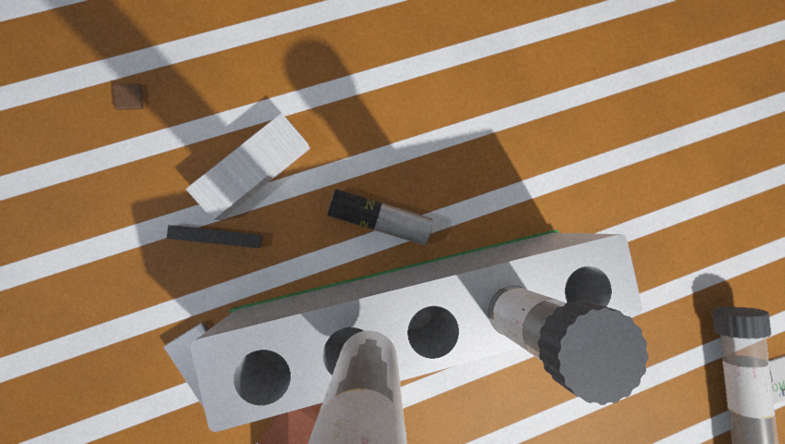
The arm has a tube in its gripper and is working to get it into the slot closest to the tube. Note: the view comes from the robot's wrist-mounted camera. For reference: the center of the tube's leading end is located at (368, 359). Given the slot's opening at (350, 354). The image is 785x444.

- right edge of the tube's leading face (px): (394, 356)
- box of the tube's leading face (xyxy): [342, 333, 394, 385]
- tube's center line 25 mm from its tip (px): (366, 379)
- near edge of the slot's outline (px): (347, 327)
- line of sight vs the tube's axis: 17°
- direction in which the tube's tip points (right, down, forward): [-0.03, 0.03, 1.00]
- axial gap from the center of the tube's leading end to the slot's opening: 19.2 mm
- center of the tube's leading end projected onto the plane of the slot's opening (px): (366, 346)
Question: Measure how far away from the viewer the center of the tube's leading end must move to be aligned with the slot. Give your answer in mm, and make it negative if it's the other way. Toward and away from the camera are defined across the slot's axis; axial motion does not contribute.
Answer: 2.5
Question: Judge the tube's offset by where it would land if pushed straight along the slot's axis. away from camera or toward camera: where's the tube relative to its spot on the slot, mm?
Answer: toward camera, 2.5 mm
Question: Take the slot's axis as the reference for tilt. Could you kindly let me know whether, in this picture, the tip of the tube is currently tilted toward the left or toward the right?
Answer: The tip is tilted toward the right.
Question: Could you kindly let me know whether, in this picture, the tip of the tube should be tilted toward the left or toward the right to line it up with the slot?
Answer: The tip should be tilted toward the left.
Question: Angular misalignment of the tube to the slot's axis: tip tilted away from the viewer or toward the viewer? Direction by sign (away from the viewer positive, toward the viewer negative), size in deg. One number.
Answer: 1
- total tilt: 5°
